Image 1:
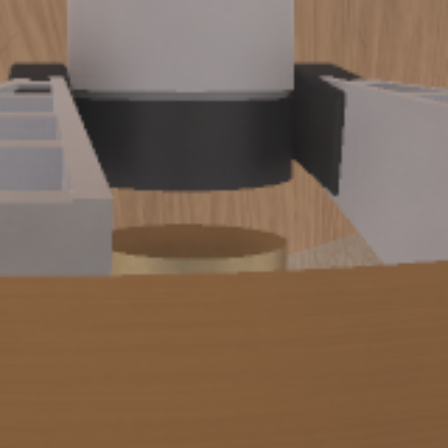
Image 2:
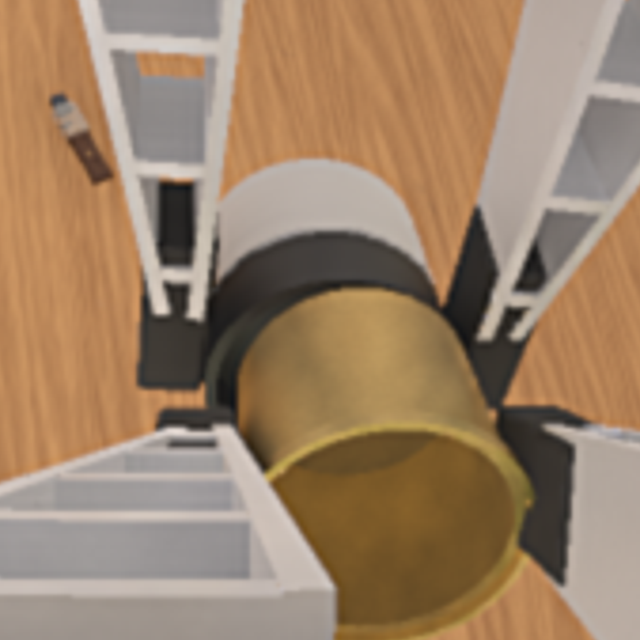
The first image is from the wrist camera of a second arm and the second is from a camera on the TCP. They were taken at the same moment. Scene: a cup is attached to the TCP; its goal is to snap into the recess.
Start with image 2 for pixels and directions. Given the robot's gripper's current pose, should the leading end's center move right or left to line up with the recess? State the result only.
Left

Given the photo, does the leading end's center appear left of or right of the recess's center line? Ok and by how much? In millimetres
3 mm right
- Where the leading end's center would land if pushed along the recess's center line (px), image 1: [191, 181]
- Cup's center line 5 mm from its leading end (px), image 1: [188, 268]
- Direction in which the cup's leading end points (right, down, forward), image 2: [0.04, -0.60, 0.80]
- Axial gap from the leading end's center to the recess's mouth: 10 mm

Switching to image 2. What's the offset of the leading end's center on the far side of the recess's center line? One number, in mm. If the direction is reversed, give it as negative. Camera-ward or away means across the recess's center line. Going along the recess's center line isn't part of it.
-7

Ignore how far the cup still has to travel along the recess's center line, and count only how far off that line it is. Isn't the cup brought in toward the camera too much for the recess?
Yes

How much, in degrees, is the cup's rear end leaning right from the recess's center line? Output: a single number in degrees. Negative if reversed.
0
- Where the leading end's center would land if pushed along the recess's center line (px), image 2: [345, 346]
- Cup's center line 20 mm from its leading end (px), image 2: [372, 480]
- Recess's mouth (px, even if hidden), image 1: [179, 175]

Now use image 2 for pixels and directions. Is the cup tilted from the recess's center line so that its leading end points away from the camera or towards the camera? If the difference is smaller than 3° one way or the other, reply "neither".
neither
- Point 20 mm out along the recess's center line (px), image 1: [176, 285]
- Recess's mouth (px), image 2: [332, 388]
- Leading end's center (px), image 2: [353, 387]
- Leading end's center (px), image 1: [189, 239]
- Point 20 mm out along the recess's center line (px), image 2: [347, 476]
